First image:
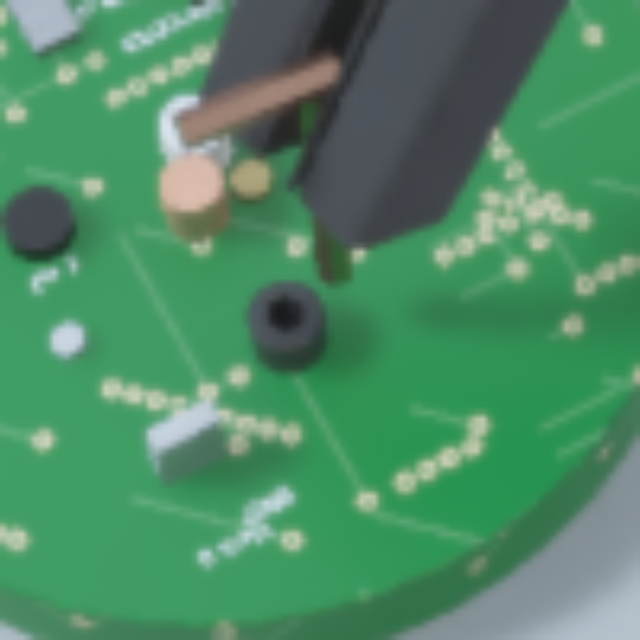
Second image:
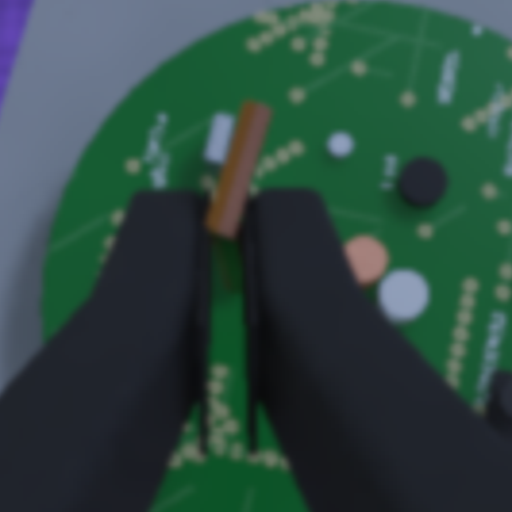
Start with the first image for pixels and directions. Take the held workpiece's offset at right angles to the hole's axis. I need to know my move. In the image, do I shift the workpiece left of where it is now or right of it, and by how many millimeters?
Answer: Left of it, 5.1 mm
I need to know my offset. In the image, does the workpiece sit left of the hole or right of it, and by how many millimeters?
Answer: Right of it, 5.1 mm
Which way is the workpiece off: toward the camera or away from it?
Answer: Away from the camera, 2.1 mm.
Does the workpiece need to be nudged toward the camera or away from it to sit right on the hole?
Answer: Toward it
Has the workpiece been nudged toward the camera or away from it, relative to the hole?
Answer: Away from it
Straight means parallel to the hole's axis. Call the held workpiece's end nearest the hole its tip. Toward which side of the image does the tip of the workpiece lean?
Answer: Left
